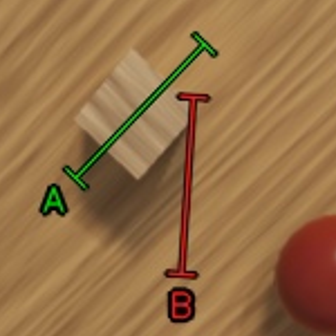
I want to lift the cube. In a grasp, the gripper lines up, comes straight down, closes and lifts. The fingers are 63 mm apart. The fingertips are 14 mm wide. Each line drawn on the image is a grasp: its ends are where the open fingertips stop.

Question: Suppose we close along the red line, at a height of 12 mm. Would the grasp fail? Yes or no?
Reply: Yes
